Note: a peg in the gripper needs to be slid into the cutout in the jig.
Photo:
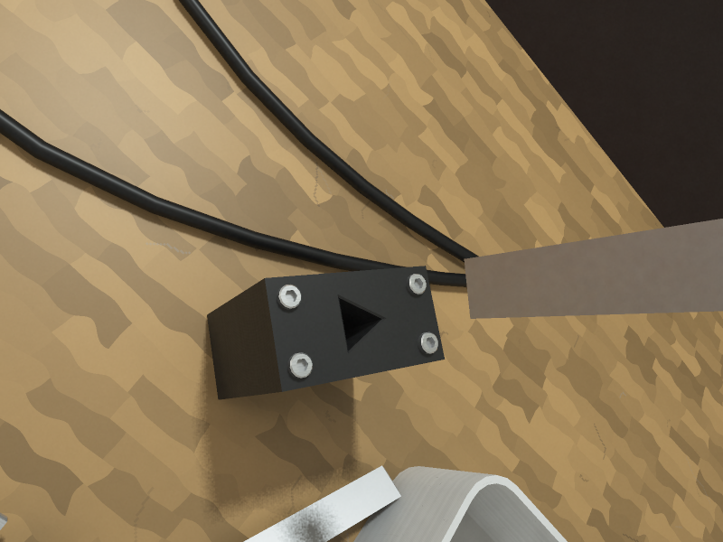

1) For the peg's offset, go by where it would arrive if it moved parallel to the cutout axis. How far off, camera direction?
4.5 mm too far from the camera.
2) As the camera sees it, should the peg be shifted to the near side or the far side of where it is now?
the near side
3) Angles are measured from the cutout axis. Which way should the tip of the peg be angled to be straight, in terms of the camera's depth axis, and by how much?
Away from the camera, 2°
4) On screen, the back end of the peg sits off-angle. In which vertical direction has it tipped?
Down
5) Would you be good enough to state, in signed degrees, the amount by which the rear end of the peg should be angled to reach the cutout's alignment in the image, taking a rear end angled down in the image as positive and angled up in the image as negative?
-9°
